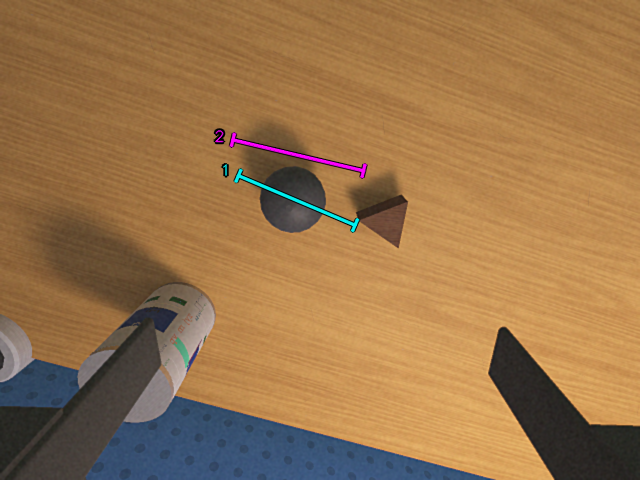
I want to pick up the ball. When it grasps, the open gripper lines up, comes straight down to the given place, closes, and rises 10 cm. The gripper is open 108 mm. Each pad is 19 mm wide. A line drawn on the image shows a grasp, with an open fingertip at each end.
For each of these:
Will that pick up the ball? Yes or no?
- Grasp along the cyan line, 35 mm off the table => Yes
